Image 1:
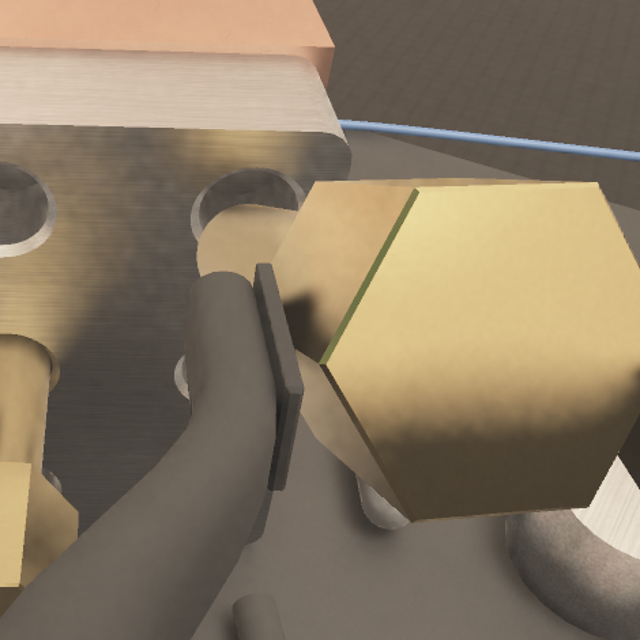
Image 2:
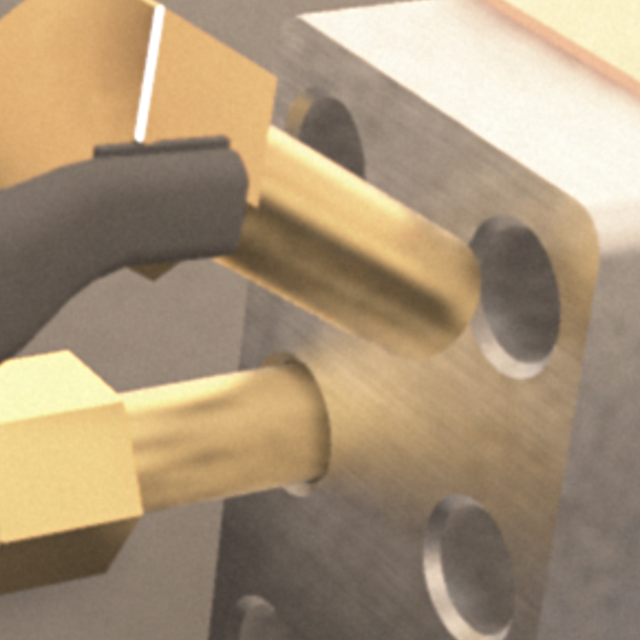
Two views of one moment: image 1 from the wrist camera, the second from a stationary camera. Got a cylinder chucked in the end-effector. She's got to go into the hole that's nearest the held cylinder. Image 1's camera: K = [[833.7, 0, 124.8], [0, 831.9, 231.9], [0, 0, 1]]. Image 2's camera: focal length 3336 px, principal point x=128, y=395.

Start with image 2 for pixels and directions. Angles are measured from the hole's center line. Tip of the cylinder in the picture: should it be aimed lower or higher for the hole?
higher
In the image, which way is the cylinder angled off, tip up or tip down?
Tip down
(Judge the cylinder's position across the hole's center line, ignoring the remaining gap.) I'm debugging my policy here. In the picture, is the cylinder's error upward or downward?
Upward
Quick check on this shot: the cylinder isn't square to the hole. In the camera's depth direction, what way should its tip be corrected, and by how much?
Toward the camera, 24°
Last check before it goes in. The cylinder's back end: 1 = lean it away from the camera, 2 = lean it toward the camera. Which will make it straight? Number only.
1
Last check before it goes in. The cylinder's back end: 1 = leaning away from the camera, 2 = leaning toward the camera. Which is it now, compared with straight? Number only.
2
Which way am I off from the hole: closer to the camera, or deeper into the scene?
Deeper into the scene.
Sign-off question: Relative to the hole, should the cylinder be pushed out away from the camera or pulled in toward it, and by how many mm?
In toward the camera, 2 mm
